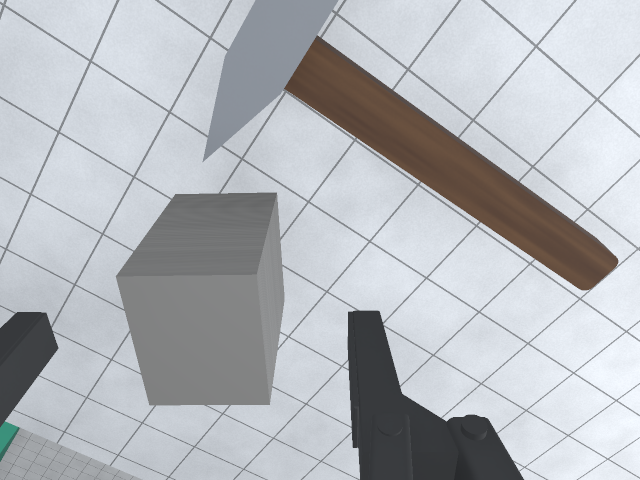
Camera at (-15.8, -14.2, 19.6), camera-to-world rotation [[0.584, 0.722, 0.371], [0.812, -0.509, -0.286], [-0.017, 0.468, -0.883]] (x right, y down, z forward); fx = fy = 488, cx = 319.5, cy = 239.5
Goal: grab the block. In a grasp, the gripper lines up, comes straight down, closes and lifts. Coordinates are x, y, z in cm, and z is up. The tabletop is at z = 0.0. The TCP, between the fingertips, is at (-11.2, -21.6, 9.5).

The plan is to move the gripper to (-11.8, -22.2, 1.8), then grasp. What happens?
It's held firmly, and lifts cleanly.

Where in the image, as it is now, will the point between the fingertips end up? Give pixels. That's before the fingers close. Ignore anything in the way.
(223, 203)

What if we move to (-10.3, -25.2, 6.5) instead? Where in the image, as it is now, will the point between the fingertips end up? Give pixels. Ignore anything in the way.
(159, 339)

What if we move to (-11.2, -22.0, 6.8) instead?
(210, 279)

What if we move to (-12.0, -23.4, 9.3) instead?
(131, 336)

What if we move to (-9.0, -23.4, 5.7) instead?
(229, 325)

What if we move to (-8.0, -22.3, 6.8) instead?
(266, 351)

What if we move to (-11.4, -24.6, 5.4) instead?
(159, 292)

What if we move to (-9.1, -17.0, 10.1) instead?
(394, 314)
